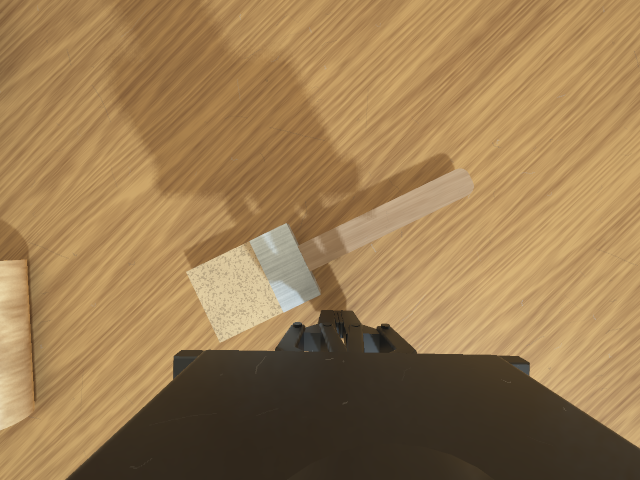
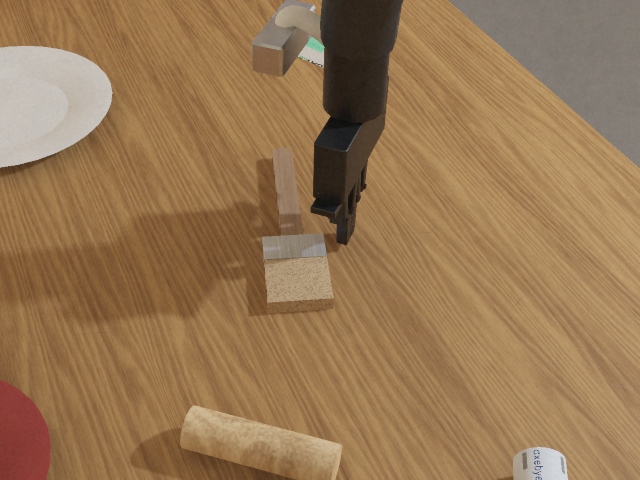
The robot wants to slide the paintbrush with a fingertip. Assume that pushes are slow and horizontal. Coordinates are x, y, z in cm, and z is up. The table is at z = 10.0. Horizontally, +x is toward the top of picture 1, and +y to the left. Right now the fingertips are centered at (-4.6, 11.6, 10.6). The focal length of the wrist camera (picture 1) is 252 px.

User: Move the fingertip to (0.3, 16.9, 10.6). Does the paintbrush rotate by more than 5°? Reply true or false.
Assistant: true

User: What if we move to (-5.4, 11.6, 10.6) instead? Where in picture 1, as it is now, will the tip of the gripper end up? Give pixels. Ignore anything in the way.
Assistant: (336, 329)
